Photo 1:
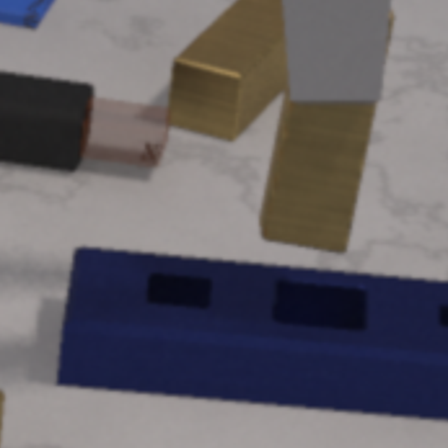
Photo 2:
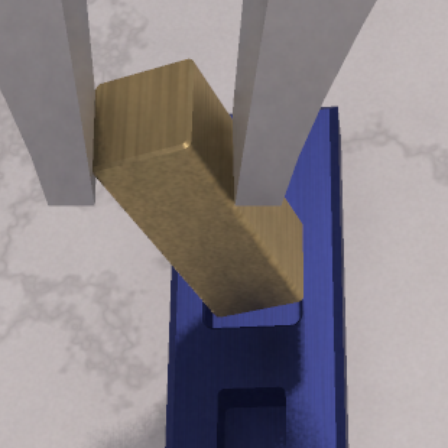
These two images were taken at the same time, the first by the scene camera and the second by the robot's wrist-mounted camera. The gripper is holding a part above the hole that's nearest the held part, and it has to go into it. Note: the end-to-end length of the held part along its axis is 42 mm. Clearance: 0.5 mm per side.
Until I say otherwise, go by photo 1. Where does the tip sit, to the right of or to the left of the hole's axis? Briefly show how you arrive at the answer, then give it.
Tip at [301, 238], hole at [321, 303]
Gap along the axis ≈ 13.8 mm
Pushed straight in, it lands at [293, 309]
Its miss has a component of 27.1 px left
Scale that way ≈ 5.87 px/mm
Offset = 27.1 / 5.87 = 4.6 mm
Final answer: Left

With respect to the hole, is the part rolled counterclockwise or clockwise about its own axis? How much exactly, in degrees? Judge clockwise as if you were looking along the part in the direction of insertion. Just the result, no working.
Counterclockwise, 1°

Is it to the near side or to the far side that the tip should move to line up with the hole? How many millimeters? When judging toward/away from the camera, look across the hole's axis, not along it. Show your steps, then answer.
Photo 1: tip at [301, 238], hole at [321, 303]
Photo 2: tip at [259, 270], hole at [252, 282]
Let g be the gap along the axis, d the offset away from photo 1's camera, and s the offset to the right in photo 1
s ≈ -4.6 mm
In photo 1 it looks 10.7 mm out along the axis: 0.87 g + 0.48 d = 10.7
In photo 2 it looks 1.6 mm across the axis (right is positive): -0.96 d + 0.28 s = 1.6
Solving: g = 14.0 mm, d = -3.0 mm
Final answer: Far side, 3.0 mm

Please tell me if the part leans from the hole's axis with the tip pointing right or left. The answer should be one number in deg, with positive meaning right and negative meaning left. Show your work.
Tip at [301, 238]
20 mm back along its center line: [324, 124]
If it were straight, that would be at [314, 133]
The difference has a component of 9.1 px right
At about 5.98 px/mm, that's 9.1 / 5.98 = 1.5 mm
Its back end leans asin(1.5 / 20) = 4° that way, so its tip points left
Final answer: -4

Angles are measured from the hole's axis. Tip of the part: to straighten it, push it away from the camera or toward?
Away

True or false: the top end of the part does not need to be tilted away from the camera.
True

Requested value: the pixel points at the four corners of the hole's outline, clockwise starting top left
[276, 277], [366, 286], [366, 330], [274, 322]

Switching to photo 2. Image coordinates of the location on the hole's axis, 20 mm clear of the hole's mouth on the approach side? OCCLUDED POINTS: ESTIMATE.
[237, 225]

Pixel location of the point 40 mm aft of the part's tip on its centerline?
[145, 120]

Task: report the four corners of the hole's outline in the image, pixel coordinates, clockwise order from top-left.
[206, 242], [299, 237], [299, 323], [204, 327]

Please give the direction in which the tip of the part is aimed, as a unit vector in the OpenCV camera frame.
[0.43, 0.45, 0.78]

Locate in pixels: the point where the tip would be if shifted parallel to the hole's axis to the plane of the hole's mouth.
[268, 307]

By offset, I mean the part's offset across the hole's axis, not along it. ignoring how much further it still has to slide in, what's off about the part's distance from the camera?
it's too close

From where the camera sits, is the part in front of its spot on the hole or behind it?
in front
